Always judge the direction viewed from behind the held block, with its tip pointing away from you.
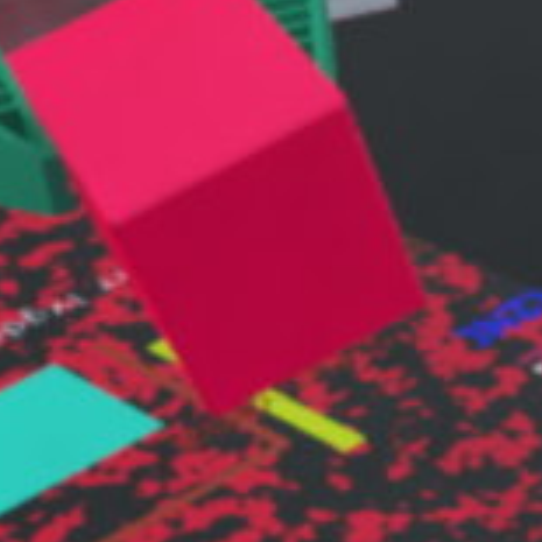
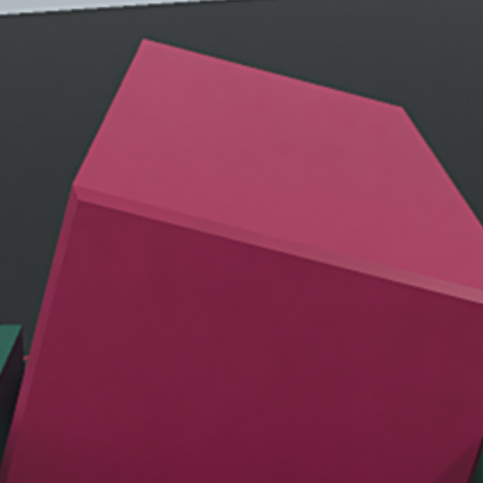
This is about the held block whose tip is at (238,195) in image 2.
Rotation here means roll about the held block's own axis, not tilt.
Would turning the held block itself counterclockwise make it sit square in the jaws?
Yes
